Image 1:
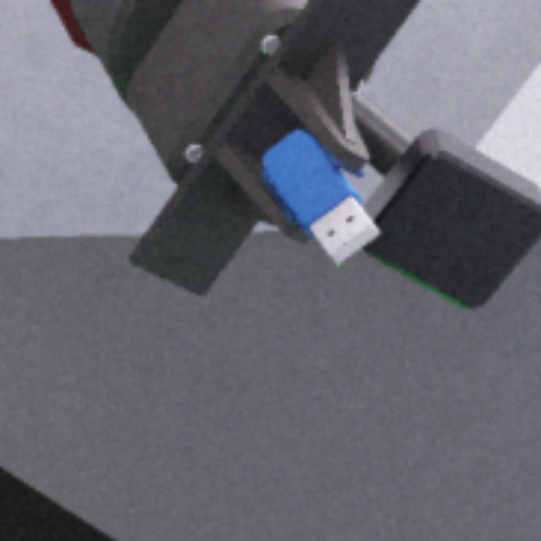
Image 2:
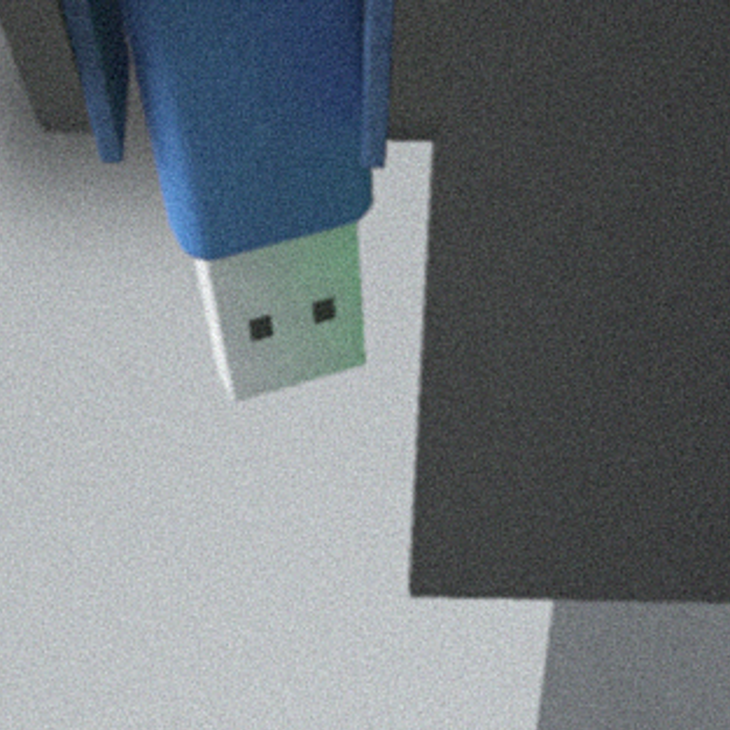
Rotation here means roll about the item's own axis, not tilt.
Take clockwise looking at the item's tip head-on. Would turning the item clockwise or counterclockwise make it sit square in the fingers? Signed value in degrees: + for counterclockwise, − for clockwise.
+19.4

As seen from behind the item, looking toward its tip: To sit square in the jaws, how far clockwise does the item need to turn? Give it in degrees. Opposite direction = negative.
+19.4

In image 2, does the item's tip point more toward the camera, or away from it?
away
